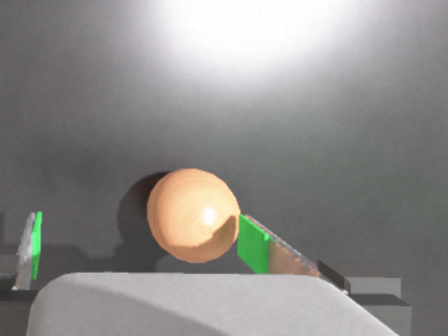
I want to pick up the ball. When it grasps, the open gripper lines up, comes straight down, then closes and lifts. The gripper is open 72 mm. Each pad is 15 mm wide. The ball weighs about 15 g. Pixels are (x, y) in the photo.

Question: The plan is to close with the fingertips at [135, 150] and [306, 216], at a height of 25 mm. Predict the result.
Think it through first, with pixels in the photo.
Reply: Way in: clear.
The fingers overlap it by 9 mm from their tips.
They meet a corner or a slope.
That's too steep for friction to hold.
Answer: It slips out of the fingers as they lift.
